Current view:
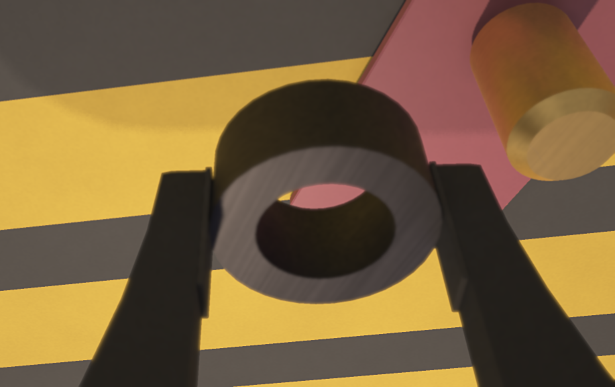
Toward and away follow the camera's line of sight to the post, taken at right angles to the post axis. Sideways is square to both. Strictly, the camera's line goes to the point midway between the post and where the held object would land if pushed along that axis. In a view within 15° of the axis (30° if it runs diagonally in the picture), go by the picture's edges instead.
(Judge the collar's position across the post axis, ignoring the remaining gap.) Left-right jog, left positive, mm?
-30.6 mm
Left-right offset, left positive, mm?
30.6 mm
